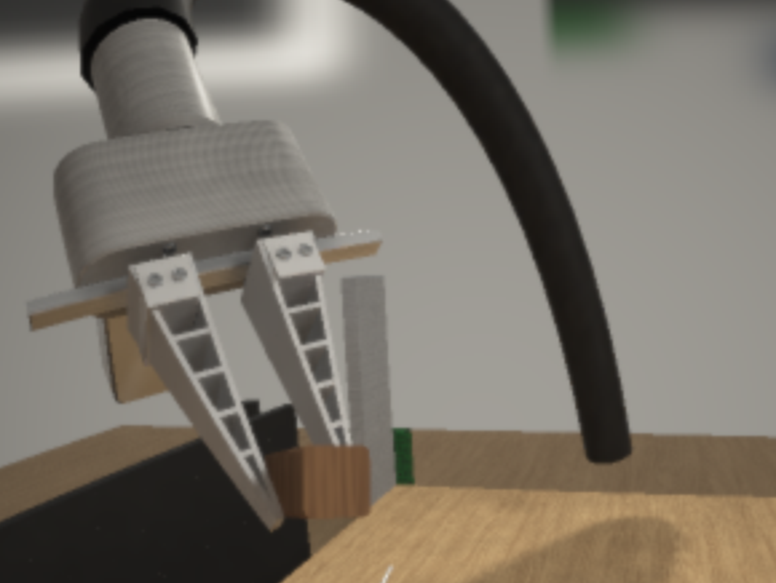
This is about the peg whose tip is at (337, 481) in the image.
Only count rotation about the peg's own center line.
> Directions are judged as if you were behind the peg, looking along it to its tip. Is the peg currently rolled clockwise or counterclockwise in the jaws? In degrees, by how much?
Counterclockwise, 18°
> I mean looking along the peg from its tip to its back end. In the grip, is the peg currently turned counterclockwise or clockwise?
Clockwise
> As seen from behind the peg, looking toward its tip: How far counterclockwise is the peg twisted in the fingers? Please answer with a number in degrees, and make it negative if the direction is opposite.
18
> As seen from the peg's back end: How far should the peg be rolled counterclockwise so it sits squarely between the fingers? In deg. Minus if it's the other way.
-18
